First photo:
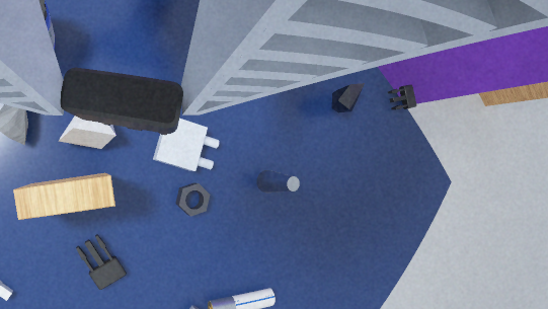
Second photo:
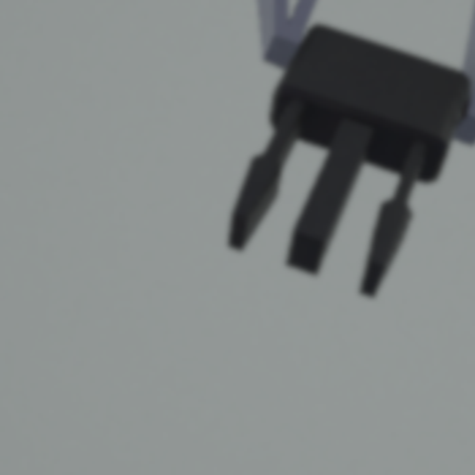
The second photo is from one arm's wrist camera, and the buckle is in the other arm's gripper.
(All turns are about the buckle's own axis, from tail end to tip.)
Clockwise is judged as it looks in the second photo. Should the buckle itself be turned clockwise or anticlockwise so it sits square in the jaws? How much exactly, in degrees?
10.2 degrees clockwise

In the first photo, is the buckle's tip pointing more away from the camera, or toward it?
away

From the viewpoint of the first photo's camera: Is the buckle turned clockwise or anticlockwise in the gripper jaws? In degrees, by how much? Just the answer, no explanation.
10.2 degrees clockwise

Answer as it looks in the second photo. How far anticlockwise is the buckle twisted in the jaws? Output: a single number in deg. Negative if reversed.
10.2

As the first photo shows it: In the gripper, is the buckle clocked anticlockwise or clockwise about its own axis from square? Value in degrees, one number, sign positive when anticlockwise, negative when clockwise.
-10.2
